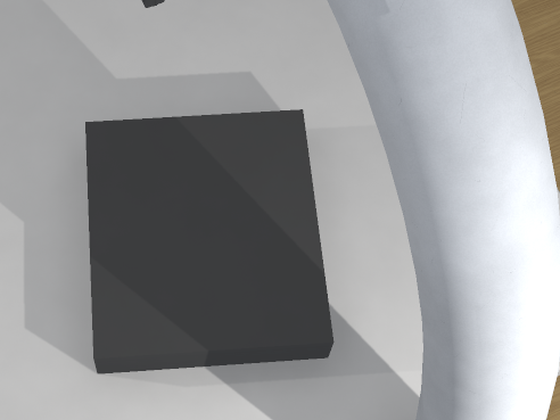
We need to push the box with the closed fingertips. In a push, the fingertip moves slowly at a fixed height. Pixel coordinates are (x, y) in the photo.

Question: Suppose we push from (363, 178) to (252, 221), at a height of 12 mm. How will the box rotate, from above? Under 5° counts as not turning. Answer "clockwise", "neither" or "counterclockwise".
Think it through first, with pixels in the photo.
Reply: In the photo, it goes mostly left.
The center of mass is at (203, 237).
The push's line passes through the center of mass.
Pushing left, through the center of mass, slides it with almost no turn.
Answer: neither
